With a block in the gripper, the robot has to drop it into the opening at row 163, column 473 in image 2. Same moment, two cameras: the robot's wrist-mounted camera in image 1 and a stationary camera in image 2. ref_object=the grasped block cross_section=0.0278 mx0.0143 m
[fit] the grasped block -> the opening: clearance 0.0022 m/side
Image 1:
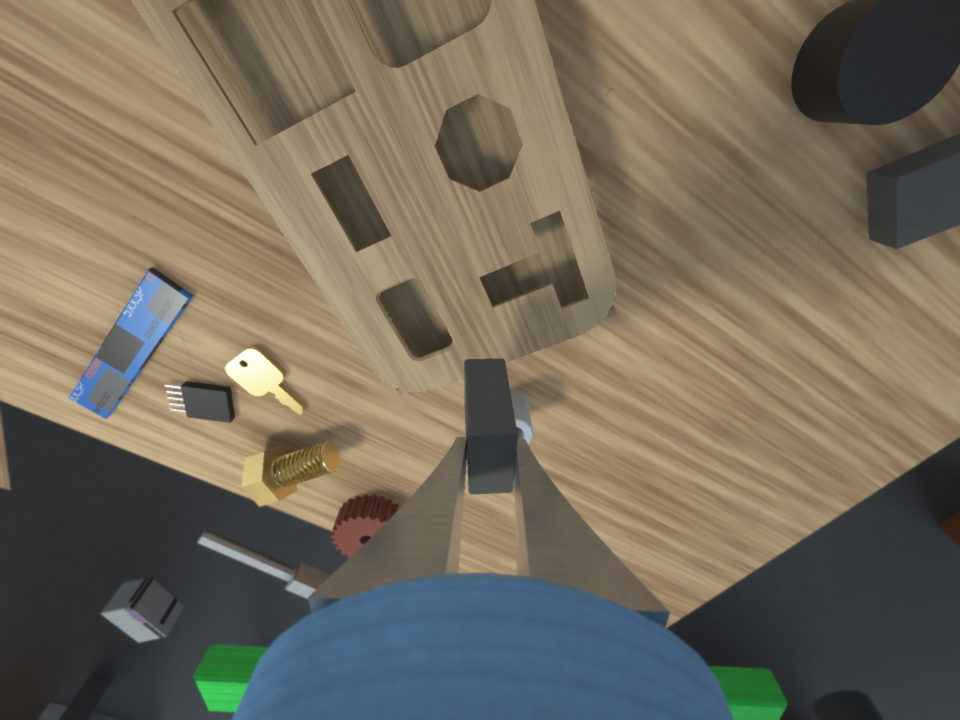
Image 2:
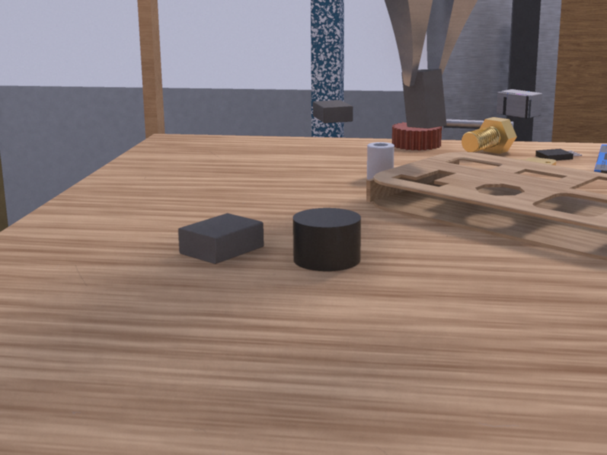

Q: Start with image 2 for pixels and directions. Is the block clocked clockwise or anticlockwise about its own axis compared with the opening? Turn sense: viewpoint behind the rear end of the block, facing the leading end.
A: Clockwise

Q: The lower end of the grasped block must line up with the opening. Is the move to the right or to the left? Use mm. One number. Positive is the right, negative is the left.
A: 31.0

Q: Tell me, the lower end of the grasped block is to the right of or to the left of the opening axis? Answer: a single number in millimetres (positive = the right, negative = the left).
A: -31.0

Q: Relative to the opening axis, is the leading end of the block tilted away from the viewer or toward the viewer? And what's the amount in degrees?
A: 4° toward

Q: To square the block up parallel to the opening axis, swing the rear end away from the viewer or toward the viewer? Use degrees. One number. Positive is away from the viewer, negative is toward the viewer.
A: -4
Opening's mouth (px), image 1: (416, 321)
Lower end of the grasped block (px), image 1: (483, 388)
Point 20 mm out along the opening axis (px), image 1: (409, 345)
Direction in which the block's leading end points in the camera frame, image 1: [-0.06, -0.61, 0.79]
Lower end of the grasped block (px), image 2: (426, 126)
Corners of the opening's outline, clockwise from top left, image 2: (444, 161), (460, 157), (503, 164), (487, 169)
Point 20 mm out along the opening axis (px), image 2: (475, 132)
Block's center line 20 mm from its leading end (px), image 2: (423, 95)
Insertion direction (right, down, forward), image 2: [0.01, 0.96, 0.29]
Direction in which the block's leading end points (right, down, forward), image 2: [0.12, 0.97, 0.20]
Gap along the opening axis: 23.6 mm
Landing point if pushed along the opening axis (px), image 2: (425, 162)
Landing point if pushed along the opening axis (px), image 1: (483, 356)

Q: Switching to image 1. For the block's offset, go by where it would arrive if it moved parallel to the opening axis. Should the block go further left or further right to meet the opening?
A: left
